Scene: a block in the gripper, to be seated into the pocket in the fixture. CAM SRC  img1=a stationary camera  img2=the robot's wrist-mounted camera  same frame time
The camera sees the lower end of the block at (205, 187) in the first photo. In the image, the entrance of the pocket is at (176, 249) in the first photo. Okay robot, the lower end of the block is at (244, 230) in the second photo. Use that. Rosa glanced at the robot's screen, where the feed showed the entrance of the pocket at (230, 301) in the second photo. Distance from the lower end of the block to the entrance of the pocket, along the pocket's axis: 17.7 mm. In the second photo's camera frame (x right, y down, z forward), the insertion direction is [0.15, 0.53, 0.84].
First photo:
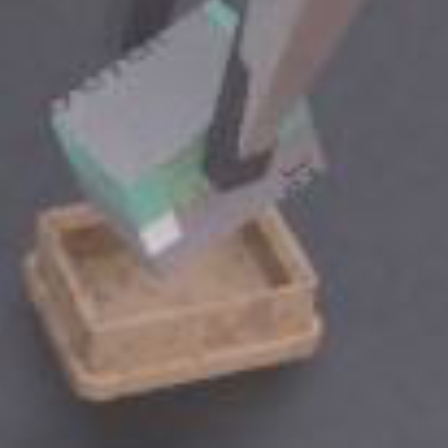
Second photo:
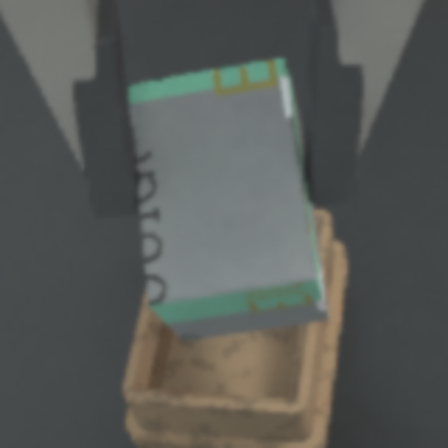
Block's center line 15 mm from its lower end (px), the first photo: (184, 130)
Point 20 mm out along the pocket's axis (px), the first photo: (185, 163)
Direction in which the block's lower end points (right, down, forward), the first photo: [0.30, 0.54, 0.79]
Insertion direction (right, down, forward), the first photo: [-0.02, 0.67, 0.74]
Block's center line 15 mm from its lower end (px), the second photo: (229, 201)
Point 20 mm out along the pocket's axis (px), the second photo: (212, 232)
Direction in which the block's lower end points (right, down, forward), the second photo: [0.16, 0.20, 0.97]
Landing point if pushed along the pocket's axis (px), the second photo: (257, 292)
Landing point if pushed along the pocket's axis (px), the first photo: (196, 263)

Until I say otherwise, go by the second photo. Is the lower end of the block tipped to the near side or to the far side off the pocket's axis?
Far side

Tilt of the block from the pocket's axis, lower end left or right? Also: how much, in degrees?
5° right

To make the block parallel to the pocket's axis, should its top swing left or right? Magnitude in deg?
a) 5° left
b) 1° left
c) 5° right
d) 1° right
c

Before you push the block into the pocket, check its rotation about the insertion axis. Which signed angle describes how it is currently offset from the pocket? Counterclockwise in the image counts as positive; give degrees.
+12°

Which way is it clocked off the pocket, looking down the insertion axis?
Counterclockwise

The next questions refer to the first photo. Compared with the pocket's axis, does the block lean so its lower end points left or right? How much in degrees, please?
17° right

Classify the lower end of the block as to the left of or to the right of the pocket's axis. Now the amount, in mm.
4 mm right
